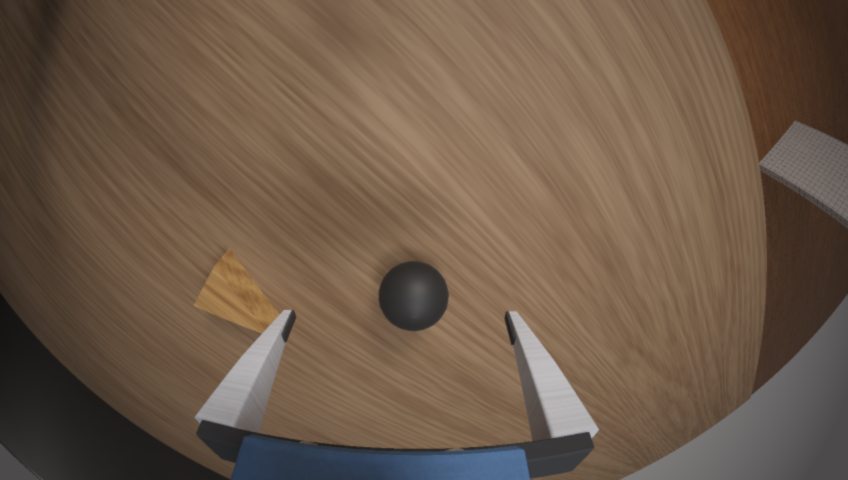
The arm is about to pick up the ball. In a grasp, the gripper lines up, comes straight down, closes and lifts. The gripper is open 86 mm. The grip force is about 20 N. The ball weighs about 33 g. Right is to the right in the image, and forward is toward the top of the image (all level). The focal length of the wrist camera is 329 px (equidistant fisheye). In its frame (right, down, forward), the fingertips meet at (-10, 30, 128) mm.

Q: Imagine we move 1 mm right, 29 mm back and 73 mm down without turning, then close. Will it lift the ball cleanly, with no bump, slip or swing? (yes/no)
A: no

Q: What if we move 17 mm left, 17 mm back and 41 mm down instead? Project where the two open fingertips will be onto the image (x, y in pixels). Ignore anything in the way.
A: (296, 283) and (453, 284)

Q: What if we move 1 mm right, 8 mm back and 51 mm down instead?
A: (328, 260) and (485, 260)

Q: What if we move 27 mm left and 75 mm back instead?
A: (287, 402) and (435, 411)

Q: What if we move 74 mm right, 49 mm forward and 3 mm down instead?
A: (487, 199) and (683, 207)

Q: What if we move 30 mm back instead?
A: (311, 358) and (494, 360)

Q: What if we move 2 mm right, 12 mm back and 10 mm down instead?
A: (311, 319) and (500, 320)

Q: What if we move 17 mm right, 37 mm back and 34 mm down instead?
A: (358, 321) and (513, 319)

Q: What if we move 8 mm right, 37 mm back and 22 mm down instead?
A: (337, 336) and (500, 336)
